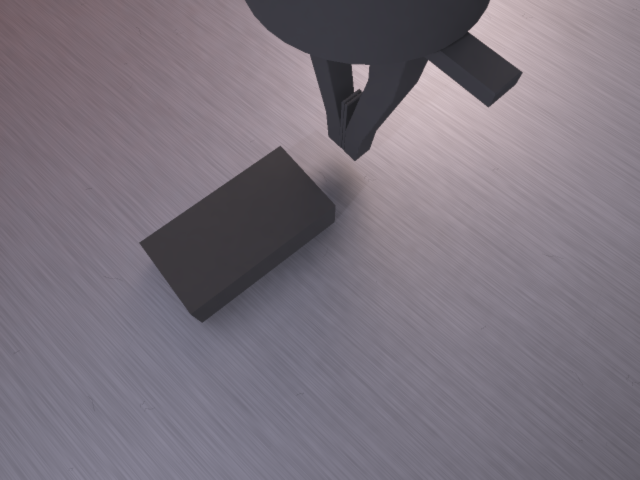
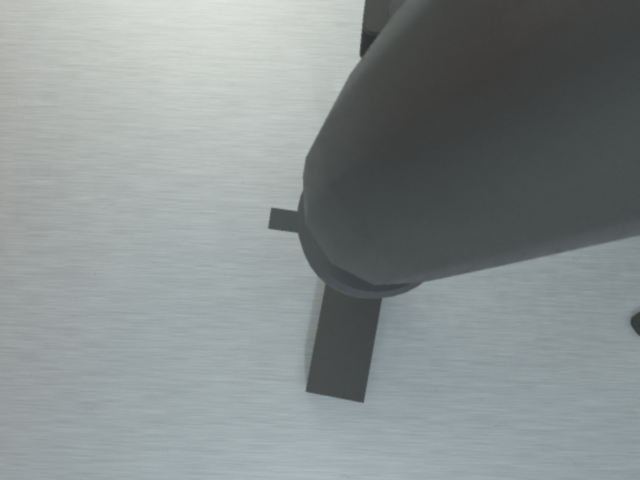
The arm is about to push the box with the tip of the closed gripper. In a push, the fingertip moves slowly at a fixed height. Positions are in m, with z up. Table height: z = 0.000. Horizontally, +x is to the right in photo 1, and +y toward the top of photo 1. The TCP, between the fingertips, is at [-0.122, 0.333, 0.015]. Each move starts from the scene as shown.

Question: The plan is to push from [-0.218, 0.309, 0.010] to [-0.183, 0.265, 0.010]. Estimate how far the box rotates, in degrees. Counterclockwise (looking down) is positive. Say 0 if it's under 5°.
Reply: 48

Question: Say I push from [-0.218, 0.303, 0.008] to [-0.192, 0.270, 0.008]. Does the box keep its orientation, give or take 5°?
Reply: No

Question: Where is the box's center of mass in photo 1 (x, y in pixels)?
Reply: [242, 231]
